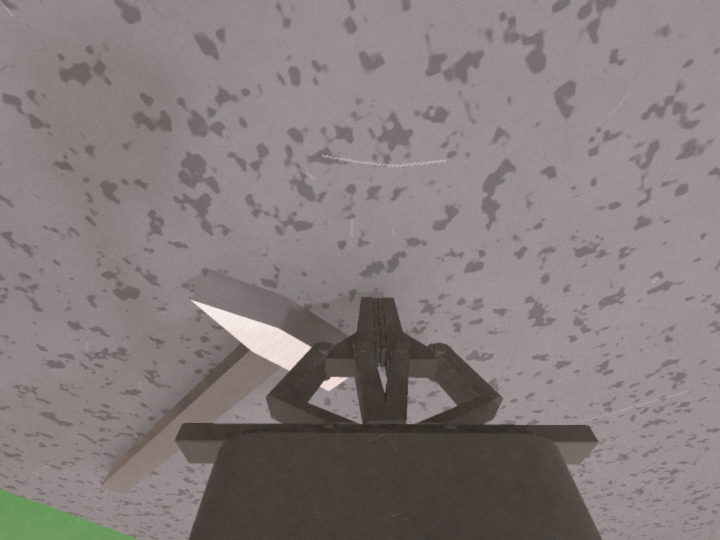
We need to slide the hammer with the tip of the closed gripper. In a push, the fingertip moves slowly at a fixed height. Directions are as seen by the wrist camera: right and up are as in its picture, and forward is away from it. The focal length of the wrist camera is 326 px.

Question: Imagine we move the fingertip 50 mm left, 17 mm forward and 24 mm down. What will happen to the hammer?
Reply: It slides along with almost no turn.
